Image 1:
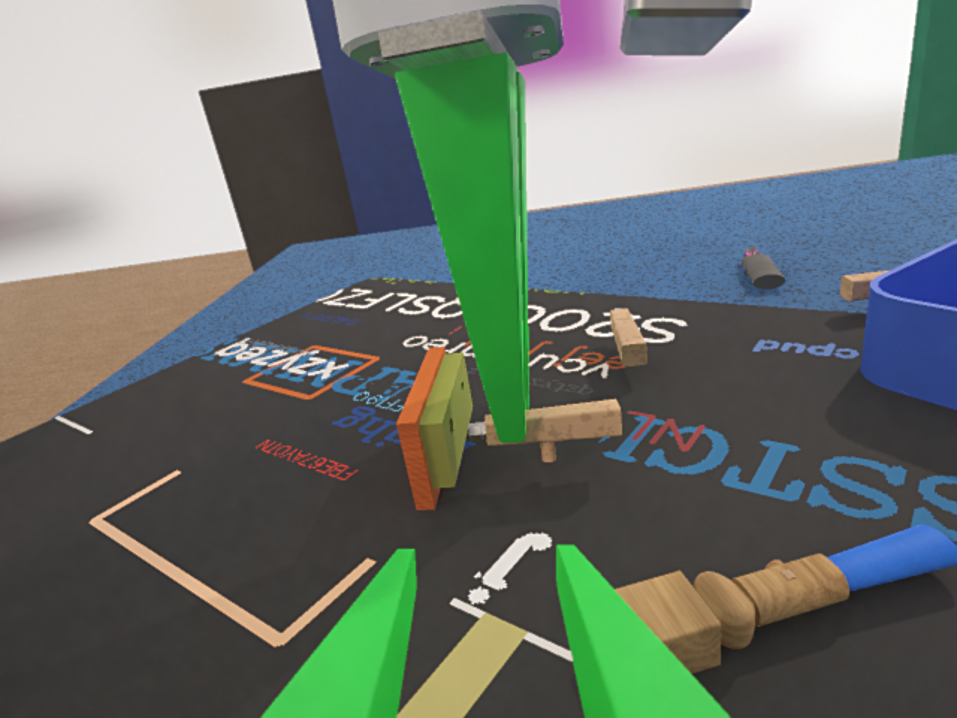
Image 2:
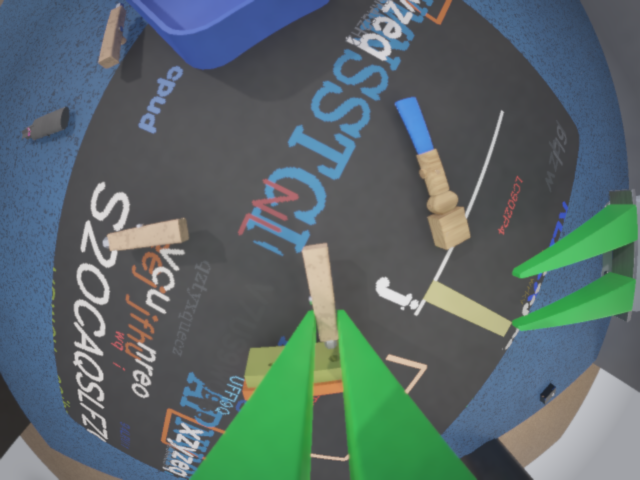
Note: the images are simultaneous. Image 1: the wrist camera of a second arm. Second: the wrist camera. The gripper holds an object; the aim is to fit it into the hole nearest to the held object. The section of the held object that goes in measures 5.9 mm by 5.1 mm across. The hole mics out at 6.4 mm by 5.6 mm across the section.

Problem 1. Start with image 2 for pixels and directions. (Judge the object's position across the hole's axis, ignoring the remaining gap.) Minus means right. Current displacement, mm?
1.5 mm

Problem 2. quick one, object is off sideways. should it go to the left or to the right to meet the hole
to the right

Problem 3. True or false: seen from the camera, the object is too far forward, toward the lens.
False

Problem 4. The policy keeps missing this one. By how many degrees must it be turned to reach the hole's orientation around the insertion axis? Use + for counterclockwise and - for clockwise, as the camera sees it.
8°

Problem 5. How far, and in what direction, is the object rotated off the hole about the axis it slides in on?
8 degrees clockwise

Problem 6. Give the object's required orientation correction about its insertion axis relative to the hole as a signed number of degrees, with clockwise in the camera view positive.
-8°

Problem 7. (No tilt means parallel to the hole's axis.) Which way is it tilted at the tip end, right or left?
right
